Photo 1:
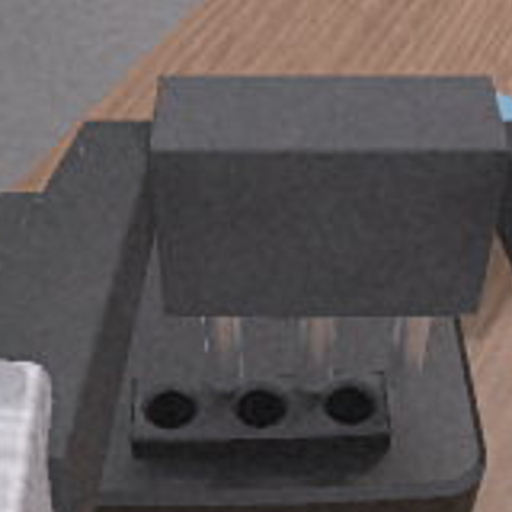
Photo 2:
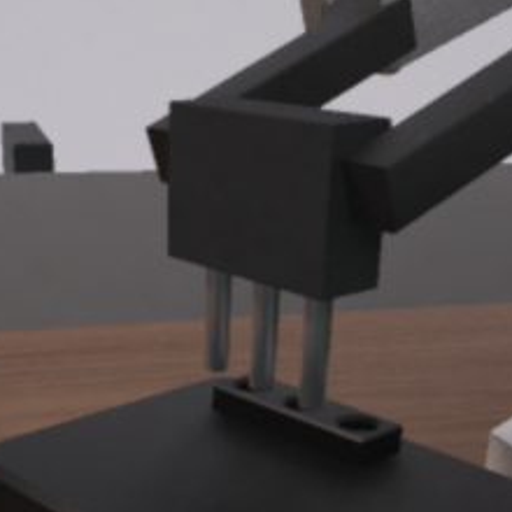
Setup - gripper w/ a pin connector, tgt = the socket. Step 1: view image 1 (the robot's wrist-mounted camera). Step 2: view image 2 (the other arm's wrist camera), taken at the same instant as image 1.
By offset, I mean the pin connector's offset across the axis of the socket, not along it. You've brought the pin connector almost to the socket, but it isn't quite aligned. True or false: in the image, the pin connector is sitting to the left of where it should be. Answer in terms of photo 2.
True
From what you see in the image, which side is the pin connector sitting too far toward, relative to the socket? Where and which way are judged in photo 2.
The left
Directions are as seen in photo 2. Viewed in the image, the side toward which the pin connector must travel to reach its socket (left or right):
Right
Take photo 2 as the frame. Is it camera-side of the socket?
No.
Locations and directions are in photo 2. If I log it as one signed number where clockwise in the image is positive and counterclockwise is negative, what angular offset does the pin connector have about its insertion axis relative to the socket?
2°
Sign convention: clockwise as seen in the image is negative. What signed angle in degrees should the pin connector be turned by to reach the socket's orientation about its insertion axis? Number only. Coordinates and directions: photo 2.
2
